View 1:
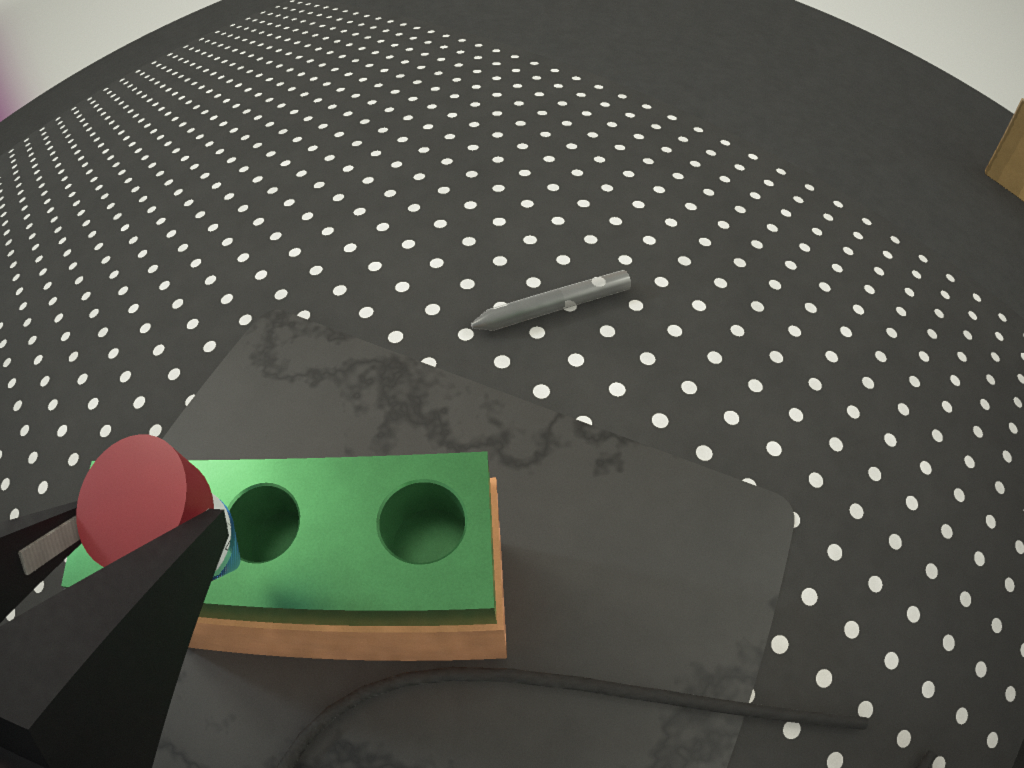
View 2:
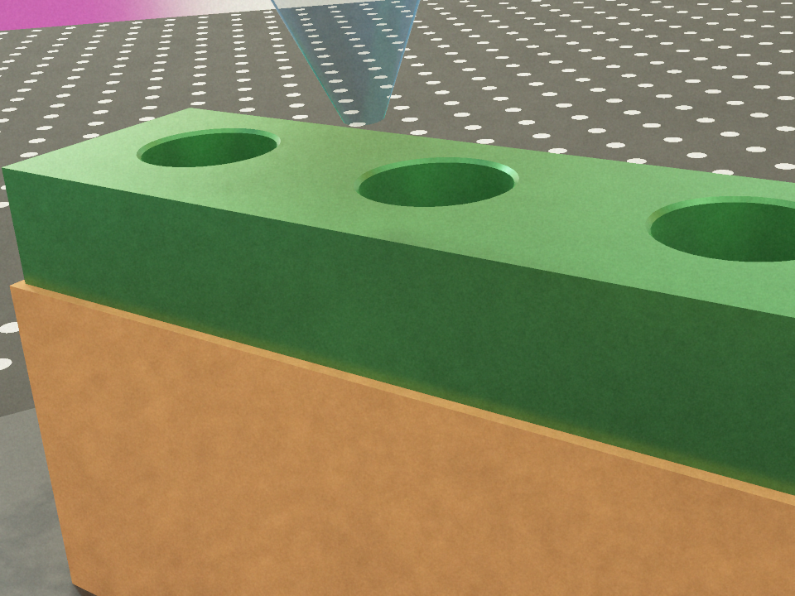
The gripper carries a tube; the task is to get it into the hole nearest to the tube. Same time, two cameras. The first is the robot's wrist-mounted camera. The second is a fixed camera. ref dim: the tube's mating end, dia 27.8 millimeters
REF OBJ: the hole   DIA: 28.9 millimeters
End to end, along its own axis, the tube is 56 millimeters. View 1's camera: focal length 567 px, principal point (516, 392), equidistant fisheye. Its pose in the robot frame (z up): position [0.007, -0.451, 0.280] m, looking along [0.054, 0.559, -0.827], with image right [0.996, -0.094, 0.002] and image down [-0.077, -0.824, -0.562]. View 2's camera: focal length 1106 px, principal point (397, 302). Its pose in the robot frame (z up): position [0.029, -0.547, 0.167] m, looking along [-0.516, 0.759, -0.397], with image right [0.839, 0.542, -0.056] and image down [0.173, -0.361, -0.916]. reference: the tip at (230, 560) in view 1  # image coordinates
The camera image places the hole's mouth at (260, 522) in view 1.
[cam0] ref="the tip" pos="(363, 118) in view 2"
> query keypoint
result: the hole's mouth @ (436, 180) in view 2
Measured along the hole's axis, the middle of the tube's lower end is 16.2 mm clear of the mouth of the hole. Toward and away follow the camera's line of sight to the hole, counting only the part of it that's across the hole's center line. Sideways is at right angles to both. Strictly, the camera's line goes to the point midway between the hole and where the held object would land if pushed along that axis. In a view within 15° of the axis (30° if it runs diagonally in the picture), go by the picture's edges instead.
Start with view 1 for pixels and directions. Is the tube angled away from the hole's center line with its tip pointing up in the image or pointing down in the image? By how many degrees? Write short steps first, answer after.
Tip at (230, 560)
50 mm back along its center line: (142, 508)
If it were straight, that would be at (145, 493)
The difference has a component of 13.6 px down in the image
At about 3.97 px/mm, that's 13.6 / 3.97 = 3.4 mm
Its upper end leans asin(3.4 / 50) = 4° that way, so its tip points up in the image
So: 4° up
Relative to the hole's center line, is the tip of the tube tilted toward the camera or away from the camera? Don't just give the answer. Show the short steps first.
If it were straight, the tube would be seen about 32° from end-on
It's seen about 30° from end-on
Its upper end leans 32 - 30 = 2° toward the camera, so its tip points away from the camera
So: Away
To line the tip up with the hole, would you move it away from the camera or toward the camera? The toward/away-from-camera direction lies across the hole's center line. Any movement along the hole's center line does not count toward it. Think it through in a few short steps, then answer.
View 1: tip at (230, 560), hole at (260, 522)
View 2: tip at (363, 118), hole at (436, 180)
Let g be the gap along the axis, d the offset away from view 1's camera, and s the offset downward in view 1
s ≈ 16.6 mm
In view 1 it looks -1.4 mm out along the axis: 0.53 g + 0.84 d - 0.06 s = -1.4
In view 2 it looks 10.8 mm out along the axis: 0.96 g + 0.27 d - 0.11 s = 10.8
Solving: g = 16.2 mm, d = -10.7 mm
So: Away
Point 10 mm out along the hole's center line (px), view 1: (248, 510)
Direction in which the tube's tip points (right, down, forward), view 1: [0.00, 0.49, 0.87]
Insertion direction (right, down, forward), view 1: [0.00, 0.56, 0.83]
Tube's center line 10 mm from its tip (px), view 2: (356, 59)
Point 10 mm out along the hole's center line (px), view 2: (433, 127)
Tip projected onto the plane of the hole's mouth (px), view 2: (370, 211)
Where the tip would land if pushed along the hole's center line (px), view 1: (251, 575)
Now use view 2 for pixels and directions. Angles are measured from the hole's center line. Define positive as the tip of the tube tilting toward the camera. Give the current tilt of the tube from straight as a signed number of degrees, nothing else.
-4
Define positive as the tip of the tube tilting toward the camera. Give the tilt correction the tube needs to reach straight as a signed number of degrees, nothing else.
4
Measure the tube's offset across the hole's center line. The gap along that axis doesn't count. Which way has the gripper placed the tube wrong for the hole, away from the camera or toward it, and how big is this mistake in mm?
Toward the camera, 15.6 mm.
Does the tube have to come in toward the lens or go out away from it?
out
